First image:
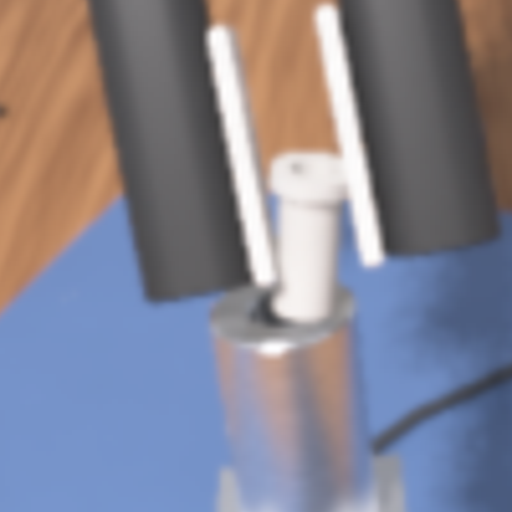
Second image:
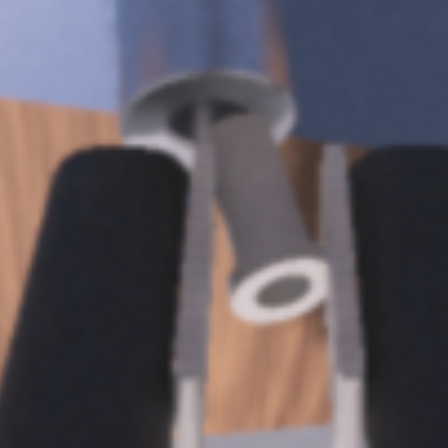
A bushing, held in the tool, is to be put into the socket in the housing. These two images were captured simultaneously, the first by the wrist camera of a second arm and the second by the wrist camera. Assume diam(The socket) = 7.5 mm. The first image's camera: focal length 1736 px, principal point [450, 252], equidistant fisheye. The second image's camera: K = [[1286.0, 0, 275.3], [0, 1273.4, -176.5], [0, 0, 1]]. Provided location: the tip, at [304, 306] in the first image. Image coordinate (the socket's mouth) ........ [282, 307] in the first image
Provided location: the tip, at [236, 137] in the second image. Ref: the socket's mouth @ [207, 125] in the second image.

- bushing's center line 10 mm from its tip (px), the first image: [309, 226]
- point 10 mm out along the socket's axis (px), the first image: [272, 230]
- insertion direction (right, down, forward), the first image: [0.07, 0.88, 0.47]
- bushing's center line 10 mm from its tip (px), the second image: [263, 224]
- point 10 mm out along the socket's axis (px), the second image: [215, 218]
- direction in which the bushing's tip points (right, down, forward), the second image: [-0.27, -0.62, 0.74]
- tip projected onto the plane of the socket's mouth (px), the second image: [235, 130]
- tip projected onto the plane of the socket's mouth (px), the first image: [305, 311]
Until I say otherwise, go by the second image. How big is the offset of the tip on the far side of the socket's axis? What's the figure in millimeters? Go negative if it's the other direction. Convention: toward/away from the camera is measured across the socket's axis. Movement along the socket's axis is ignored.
+1.5
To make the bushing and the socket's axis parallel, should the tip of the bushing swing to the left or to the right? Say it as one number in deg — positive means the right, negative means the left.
+9
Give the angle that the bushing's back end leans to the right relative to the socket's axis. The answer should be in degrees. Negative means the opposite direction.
+9
